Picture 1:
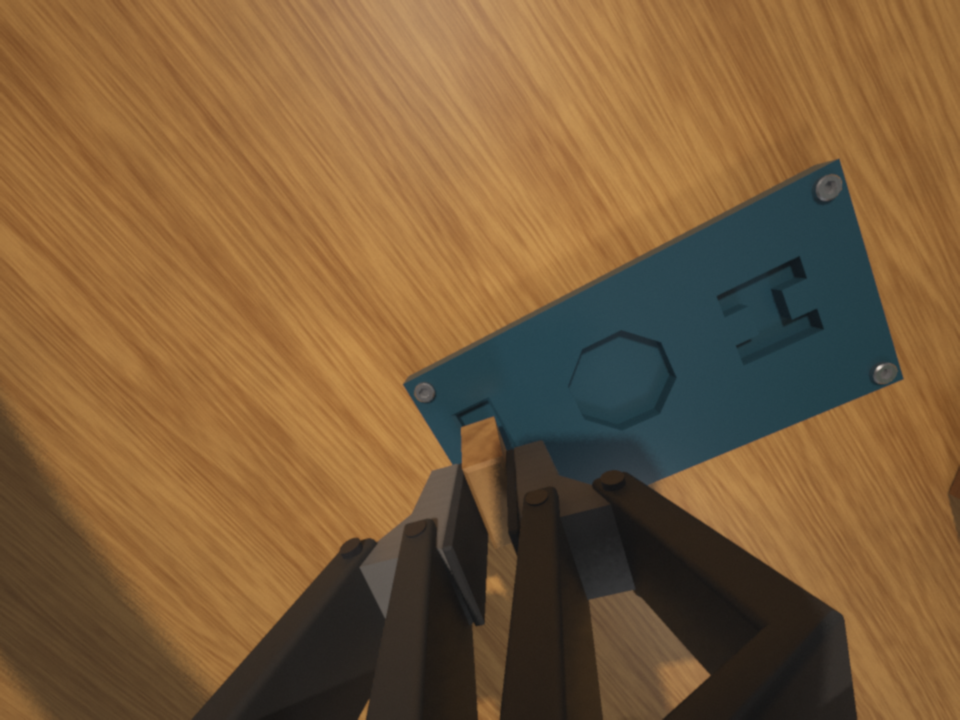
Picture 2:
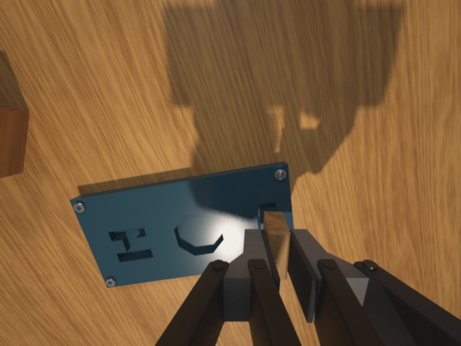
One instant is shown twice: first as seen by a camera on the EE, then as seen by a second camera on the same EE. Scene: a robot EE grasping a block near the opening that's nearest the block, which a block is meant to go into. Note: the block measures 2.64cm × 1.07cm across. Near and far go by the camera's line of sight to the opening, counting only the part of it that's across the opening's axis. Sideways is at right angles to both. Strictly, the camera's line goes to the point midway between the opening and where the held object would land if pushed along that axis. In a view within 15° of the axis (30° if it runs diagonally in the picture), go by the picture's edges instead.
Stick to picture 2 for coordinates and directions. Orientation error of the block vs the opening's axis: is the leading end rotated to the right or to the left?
right
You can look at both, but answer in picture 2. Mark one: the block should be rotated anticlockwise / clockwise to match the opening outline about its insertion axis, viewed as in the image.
anticlockwise
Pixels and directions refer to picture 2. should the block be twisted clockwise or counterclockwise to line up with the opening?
counterclockwise
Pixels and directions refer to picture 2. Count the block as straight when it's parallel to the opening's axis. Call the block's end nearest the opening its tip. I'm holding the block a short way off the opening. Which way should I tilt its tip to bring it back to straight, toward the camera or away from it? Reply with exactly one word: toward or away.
toward
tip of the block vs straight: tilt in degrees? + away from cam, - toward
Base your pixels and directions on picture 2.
+5°
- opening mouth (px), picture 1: (490, 443)
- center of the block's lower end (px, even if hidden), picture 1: (490, 456)
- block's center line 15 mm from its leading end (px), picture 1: (495, 483)
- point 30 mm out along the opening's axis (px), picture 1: (488, 496)
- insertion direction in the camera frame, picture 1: [0.05, -0.27, 0.96]
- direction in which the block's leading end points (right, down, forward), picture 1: [-0.06, -0.29, 0.96]
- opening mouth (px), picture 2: (269, 224)
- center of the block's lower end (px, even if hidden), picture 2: (271, 230)
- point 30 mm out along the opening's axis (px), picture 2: (280, 255)
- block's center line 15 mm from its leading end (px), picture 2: (274, 245)
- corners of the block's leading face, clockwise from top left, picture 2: (265, 212), (280, 212), (277, 248), (263, 248)
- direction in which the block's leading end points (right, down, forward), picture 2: [0.10, -0.22, 0.97]
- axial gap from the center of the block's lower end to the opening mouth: 8 mm
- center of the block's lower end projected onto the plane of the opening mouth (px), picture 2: (269, 223)
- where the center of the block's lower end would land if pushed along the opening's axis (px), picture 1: (491, 443)
